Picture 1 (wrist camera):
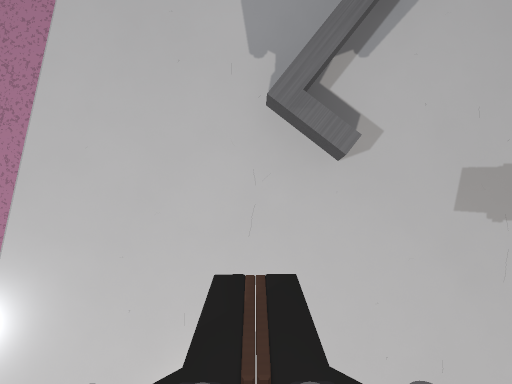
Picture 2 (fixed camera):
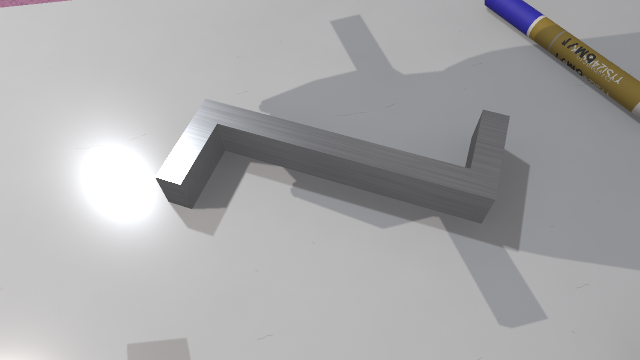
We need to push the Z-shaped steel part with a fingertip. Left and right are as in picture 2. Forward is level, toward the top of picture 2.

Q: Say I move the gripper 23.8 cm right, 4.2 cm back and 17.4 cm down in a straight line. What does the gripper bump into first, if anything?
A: The Z-shaped steel part
